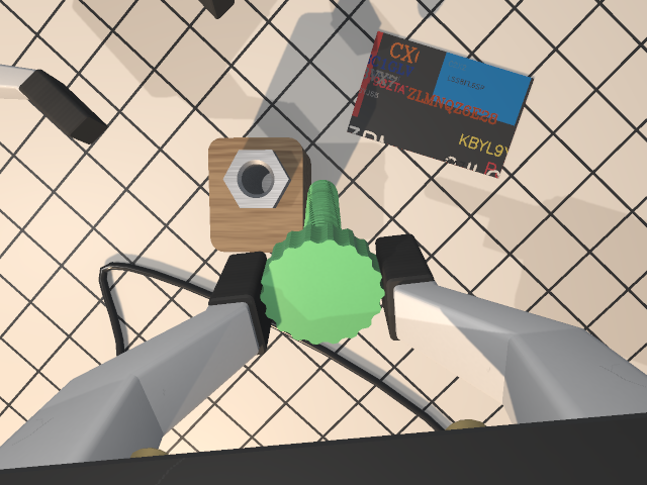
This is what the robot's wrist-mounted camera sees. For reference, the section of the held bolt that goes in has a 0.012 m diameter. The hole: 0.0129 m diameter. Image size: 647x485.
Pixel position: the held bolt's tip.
[322, 193]
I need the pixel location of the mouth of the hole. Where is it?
[255, 179]
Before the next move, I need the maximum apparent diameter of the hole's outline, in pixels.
31 px
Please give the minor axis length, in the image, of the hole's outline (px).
30 px
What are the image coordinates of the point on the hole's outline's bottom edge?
[256, 194]
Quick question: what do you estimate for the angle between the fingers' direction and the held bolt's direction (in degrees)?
0°
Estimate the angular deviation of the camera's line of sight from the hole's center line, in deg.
13°
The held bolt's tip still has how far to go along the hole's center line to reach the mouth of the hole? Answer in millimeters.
Hard to tell when looking along the axis: about 8 to 26 mm. A side view would help.
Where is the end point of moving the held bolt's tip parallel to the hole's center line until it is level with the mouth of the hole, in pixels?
[324, 194]
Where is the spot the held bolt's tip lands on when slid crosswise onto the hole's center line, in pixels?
[250, 177]
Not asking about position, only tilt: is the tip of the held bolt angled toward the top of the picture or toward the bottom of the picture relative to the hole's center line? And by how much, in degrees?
up, 20°
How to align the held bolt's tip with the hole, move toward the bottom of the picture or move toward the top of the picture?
up
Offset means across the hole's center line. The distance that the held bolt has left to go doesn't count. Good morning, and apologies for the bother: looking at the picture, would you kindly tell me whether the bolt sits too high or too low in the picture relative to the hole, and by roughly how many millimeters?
Too low, by 6.4 mm
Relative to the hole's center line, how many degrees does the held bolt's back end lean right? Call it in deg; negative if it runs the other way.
3
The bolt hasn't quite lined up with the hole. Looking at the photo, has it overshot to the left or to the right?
It has overshot to the right.
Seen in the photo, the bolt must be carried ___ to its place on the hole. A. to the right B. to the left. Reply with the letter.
B
